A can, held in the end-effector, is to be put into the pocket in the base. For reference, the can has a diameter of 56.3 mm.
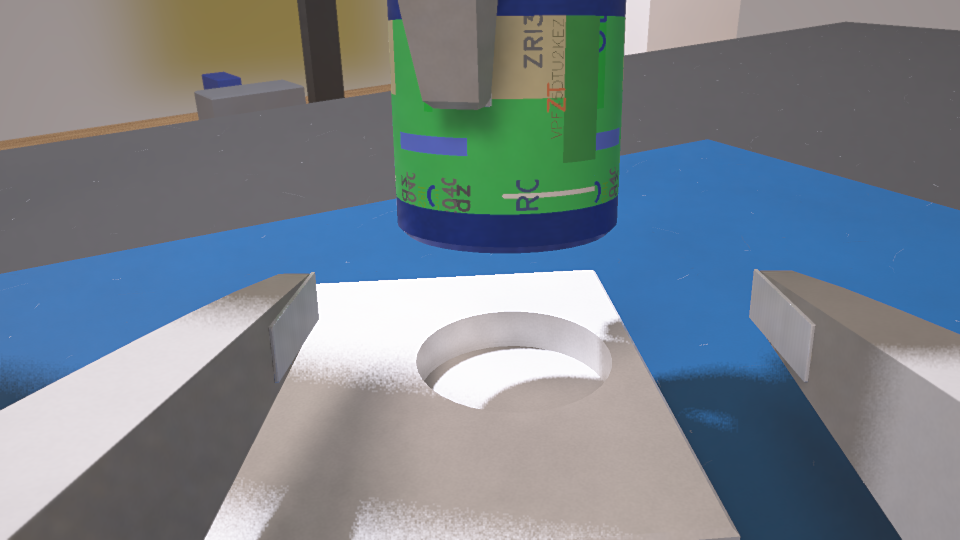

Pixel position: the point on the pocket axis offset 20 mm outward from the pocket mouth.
[513, 295]
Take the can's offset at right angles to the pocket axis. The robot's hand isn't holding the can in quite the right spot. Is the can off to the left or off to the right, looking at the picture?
It's off to the left.
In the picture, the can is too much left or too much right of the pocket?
Too much left
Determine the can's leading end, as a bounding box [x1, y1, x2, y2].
[406, 205, 608, 253]
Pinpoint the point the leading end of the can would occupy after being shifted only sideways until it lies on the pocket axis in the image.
[513, 214]
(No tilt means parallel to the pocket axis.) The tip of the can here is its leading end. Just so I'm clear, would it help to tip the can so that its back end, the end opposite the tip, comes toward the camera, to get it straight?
Yes
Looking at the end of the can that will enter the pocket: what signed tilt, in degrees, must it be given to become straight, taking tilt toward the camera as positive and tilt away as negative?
-7°
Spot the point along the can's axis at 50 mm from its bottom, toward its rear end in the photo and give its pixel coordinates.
[506, 23]
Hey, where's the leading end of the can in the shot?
[506, 226]
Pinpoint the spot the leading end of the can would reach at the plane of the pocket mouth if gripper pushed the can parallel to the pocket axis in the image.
[507, 372]
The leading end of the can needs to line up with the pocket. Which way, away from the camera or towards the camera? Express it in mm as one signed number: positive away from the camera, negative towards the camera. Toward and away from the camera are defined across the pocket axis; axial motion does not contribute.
9.1
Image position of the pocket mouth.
[513, 356]
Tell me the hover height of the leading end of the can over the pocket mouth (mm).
44.4 mm
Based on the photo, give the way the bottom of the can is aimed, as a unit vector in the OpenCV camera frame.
[0.01, 0.95, 0.30]
